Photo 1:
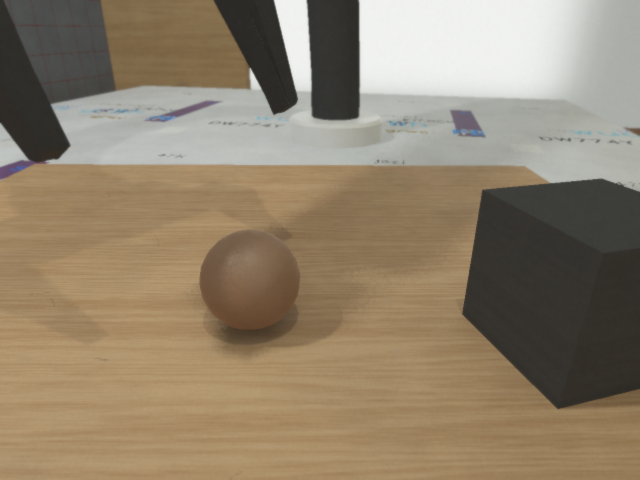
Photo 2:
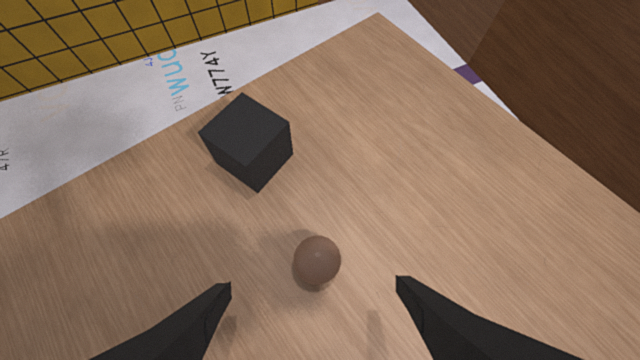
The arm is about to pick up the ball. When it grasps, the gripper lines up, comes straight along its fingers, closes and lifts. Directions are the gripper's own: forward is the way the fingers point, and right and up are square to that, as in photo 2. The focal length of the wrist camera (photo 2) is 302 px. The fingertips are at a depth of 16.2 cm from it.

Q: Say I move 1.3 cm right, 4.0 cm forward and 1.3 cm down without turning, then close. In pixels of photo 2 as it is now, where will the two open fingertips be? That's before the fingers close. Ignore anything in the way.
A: [267, 280] and [397, 275]

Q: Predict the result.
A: It slips out as the fingers close.

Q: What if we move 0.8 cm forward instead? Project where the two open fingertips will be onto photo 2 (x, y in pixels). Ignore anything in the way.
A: [235, 284] and [391, 277]

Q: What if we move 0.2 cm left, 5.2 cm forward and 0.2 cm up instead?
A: [247, 255] and [372, 250]

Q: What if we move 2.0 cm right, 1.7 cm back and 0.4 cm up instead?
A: [264, 297] and [446, 289]

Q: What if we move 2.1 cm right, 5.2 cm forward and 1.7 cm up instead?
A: [279, 232] and [403, 228]

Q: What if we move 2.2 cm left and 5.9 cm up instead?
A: [182, 180] and [353, 175]

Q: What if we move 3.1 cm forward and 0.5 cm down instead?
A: [244, 275] and [381, 269]

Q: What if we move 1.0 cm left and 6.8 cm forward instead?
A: [241, 250] and [356, 246]
